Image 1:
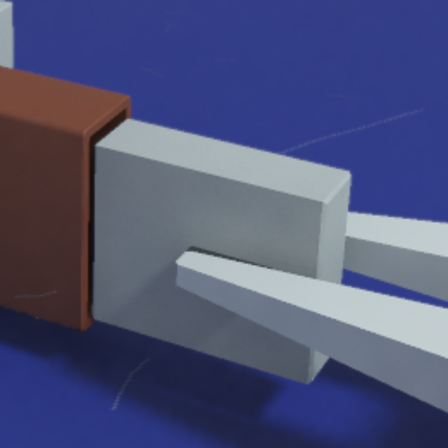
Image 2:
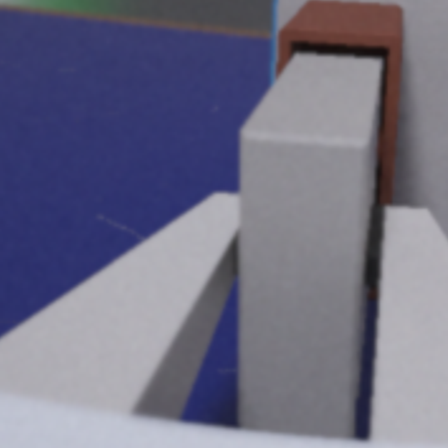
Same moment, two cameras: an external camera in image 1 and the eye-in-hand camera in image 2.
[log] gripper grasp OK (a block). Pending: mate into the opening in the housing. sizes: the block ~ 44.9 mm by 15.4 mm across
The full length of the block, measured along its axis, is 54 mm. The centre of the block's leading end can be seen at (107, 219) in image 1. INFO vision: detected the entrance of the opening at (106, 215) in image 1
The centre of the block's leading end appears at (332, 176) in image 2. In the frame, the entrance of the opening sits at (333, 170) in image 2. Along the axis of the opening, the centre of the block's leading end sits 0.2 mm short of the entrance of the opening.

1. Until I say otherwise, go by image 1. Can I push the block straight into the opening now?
Yes. It's lined up and straight, so slide it straight in.
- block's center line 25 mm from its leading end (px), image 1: (207, 246)
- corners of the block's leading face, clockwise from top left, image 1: (94, 146), (123, 122), (120, 286), (92, 313)
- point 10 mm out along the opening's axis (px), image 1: (146, 225)
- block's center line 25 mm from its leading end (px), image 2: (319, 225)
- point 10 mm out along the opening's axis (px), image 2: (328, 188)
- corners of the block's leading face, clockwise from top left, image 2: (300, 57), (377, 62), (364, 285), (292, 280)
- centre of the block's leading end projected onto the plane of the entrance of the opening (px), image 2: (333, 175)
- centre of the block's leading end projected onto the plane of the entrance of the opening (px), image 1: (106, 218)
